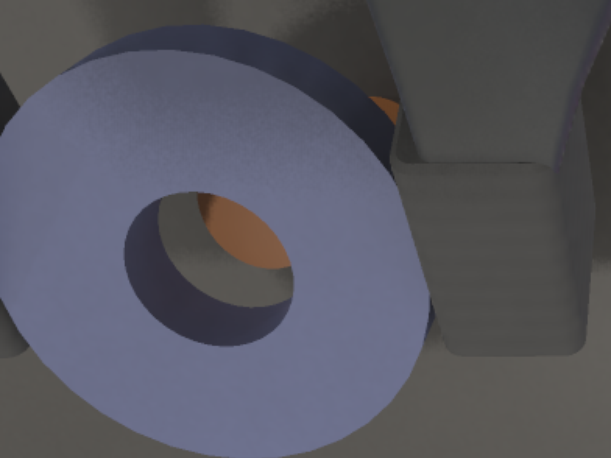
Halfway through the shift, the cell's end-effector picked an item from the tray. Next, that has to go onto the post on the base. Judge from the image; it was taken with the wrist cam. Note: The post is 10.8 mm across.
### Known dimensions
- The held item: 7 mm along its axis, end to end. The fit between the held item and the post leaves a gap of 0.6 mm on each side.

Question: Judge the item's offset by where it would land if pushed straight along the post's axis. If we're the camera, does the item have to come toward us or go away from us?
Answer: toward us

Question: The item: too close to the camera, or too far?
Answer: Too far

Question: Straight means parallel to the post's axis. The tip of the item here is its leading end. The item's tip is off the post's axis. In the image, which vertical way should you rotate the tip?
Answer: Down

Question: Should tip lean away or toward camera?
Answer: toward

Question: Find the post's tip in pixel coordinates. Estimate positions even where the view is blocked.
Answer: (262, 201)

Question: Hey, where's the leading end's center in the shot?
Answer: (238, 235)

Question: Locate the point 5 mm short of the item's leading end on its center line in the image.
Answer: (218, 261)

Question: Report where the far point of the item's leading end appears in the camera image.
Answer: (69, 308)

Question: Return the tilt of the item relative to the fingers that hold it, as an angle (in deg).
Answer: 64 deg

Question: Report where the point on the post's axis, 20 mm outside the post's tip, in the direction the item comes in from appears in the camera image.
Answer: (131, 254)

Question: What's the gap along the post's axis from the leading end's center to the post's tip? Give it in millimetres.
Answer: 4.4 mm

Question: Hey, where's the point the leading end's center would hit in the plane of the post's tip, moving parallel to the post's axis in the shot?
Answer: (263, 224)

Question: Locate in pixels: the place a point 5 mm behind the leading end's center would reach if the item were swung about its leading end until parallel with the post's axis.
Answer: (208, 248)

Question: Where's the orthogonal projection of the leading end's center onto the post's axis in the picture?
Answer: (237, 211)
